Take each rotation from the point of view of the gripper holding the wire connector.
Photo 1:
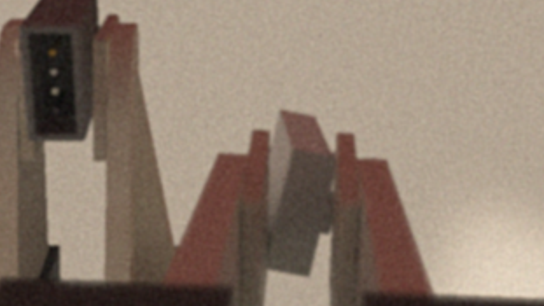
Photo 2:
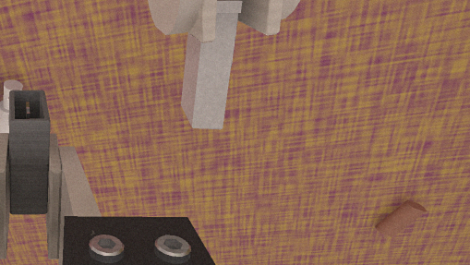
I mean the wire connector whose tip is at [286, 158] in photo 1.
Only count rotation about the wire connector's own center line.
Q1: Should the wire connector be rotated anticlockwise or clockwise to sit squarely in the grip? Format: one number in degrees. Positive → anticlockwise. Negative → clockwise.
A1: 11
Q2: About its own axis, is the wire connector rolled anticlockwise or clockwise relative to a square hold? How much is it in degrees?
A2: 11° clockwise
